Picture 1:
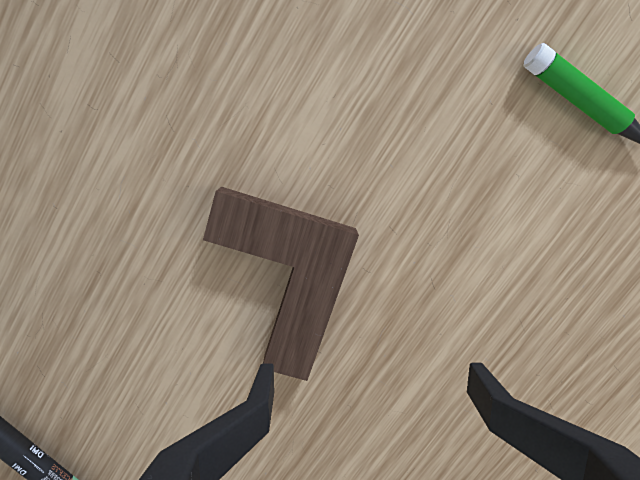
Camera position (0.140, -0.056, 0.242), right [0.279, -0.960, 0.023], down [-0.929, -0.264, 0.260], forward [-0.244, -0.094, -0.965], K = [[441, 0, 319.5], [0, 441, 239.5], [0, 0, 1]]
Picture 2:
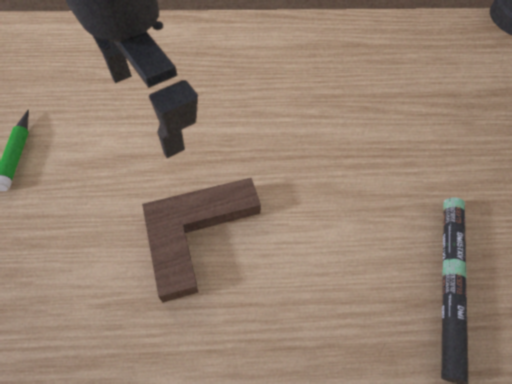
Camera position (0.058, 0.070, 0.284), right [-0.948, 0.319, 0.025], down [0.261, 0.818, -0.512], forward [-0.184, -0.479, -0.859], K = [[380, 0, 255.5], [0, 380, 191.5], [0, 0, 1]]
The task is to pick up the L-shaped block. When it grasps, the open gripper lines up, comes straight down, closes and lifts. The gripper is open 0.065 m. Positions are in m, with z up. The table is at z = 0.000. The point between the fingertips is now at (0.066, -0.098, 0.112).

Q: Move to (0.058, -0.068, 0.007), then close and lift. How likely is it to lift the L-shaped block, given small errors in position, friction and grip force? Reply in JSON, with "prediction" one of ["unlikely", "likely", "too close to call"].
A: {"prediction": "too close to call"}
